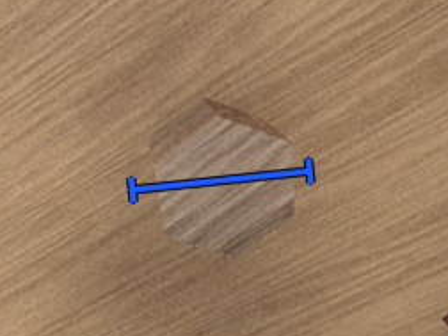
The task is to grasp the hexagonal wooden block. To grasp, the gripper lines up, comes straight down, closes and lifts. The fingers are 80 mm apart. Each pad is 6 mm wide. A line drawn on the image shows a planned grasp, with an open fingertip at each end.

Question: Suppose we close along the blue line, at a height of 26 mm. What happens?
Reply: It's held firmly, and lifts cleanly.
